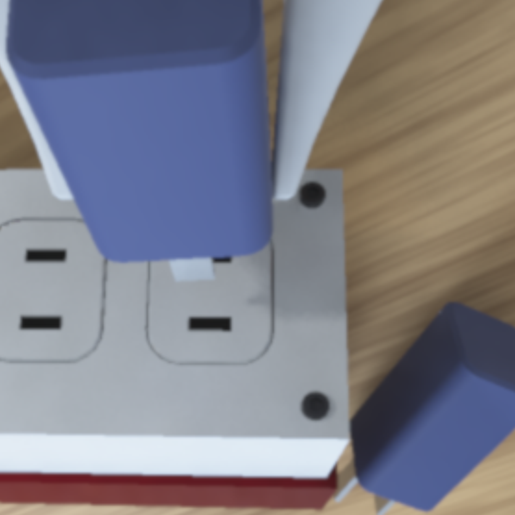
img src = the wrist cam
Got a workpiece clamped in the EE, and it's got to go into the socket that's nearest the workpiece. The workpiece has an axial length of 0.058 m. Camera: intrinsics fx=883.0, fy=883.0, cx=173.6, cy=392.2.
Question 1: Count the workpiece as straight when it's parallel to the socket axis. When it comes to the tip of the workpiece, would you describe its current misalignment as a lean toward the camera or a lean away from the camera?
Toward

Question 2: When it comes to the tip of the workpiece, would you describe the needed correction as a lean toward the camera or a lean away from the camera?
Away

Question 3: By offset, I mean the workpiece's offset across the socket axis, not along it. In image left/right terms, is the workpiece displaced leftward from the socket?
Yes

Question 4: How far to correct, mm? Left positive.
-2.1 mm

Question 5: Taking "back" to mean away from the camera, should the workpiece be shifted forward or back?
forward

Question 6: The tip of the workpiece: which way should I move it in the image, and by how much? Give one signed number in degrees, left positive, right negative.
5°
